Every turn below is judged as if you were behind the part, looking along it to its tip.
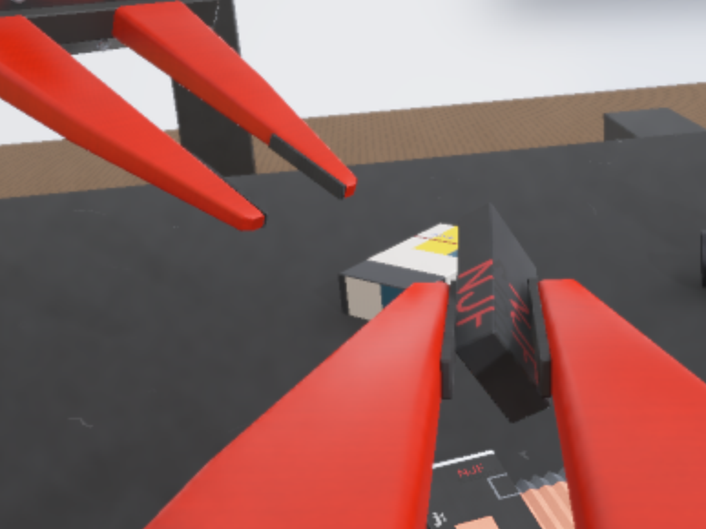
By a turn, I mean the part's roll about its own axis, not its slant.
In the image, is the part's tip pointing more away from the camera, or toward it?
Away

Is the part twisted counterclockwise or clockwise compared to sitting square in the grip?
Counterclockwise
